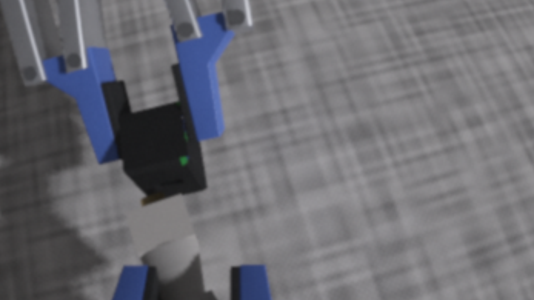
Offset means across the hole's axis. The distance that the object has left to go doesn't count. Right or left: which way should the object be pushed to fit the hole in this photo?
It should be pushed to the right.

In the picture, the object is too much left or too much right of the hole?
Too much left

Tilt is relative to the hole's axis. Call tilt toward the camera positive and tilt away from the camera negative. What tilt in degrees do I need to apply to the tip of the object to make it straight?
+5.4°

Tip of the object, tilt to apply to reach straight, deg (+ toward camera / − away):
5.4°

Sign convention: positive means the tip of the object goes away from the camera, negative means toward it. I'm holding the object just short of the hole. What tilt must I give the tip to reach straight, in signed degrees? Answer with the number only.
-5.4

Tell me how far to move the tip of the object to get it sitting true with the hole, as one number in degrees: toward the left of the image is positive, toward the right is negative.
-9.4°

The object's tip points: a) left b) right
a

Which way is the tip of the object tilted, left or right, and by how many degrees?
Left, 9.4 degrees
